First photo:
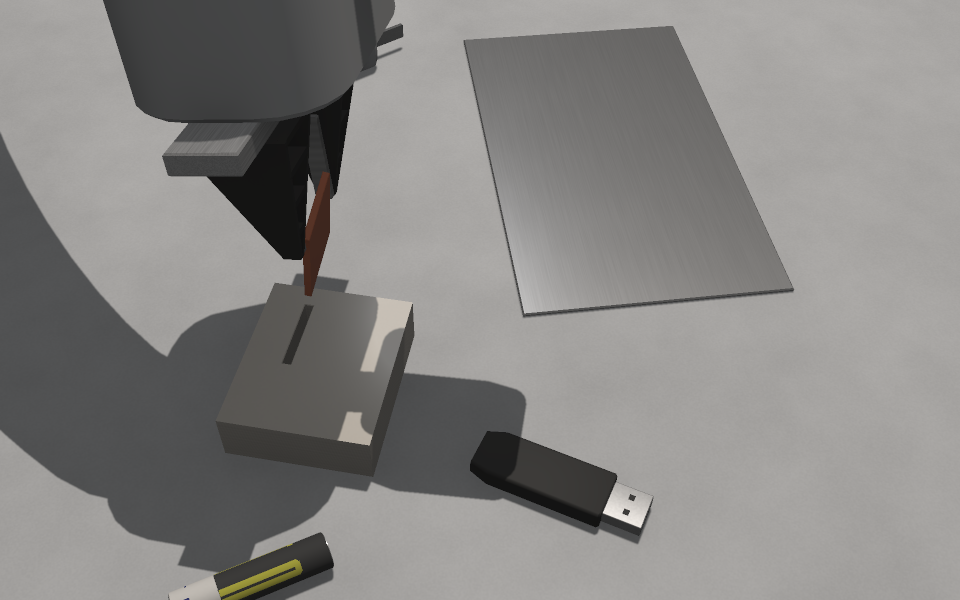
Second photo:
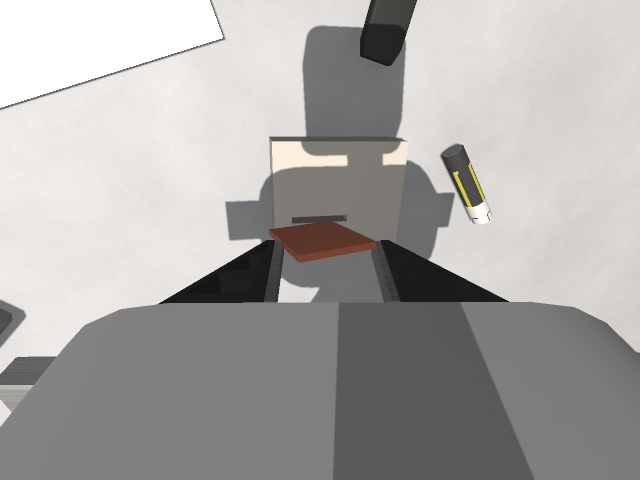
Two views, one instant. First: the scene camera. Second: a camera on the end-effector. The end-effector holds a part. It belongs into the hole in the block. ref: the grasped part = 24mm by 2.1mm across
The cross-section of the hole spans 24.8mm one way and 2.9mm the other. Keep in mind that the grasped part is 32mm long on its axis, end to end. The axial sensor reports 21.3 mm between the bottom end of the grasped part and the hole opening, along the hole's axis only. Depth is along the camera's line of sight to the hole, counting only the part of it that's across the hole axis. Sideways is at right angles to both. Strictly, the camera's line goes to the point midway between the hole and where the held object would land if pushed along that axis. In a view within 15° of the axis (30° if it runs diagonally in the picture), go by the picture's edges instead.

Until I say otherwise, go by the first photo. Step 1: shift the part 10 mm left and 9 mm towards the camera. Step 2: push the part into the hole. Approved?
No. Tilt the part's tail end 3 degrees left and 14 degrees away from the camera, pivoting on its leading end. Then make that move, and push it straight in.
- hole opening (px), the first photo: [298, 333]
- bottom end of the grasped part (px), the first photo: [317, 263]
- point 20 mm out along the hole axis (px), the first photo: [290, 291]
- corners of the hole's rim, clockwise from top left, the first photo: [304, 304], [313, 305], [290, 364], [281, 362]
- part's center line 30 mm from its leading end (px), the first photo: [316, 209]
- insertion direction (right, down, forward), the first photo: [-0.01, 0.67, 0.74]
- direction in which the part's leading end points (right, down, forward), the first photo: [-0.12, 0.49, 0.87]
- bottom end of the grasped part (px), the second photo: [301, 227]
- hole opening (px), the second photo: [320, 219]
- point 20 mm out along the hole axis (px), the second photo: [330, 237]
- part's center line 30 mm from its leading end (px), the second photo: [337, 249]
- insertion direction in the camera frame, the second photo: [-0.20, -0.41, 0.89]
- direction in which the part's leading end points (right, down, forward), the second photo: [-0.39, -0.25, 0.89]
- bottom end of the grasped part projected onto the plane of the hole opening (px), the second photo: [293, 208]
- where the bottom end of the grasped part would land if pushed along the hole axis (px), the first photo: [324, 308]
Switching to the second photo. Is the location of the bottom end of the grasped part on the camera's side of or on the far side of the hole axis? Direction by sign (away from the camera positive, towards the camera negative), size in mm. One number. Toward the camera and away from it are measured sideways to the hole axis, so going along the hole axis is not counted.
-10
